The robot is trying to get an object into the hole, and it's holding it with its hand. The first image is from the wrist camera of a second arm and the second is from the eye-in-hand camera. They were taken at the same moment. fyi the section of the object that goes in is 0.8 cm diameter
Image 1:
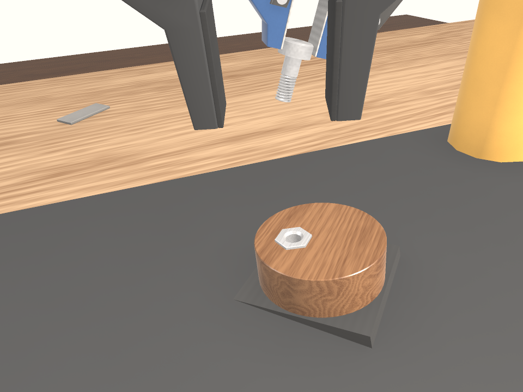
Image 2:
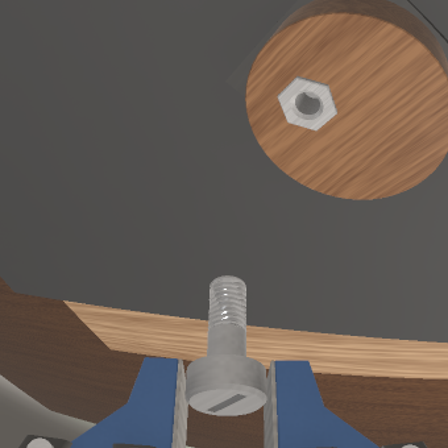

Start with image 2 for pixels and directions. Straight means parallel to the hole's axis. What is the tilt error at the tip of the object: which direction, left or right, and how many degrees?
Left, 18.4°
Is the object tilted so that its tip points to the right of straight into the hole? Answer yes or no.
no
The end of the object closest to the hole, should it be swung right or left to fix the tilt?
It should be swung right.
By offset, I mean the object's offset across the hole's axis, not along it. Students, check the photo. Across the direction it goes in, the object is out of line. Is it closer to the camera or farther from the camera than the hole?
Farther
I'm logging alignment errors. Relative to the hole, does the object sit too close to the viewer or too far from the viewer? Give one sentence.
It sits too far from the viewer.
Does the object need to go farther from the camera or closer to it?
Closer to the camera, by 0.9 mm.
